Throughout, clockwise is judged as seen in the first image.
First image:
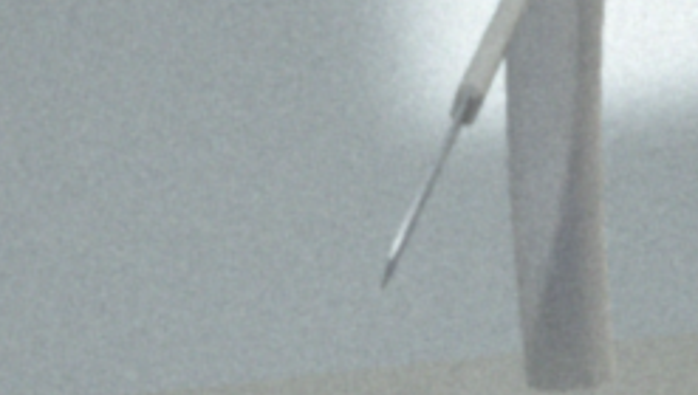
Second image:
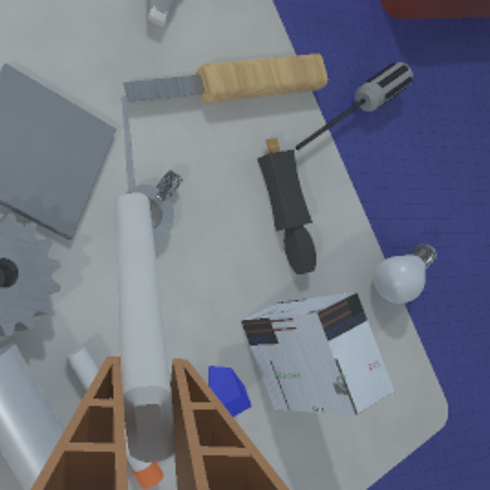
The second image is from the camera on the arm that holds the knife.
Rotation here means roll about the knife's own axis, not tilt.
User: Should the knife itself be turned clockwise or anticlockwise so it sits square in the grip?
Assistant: Anticlockwise

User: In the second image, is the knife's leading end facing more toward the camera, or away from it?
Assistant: Away
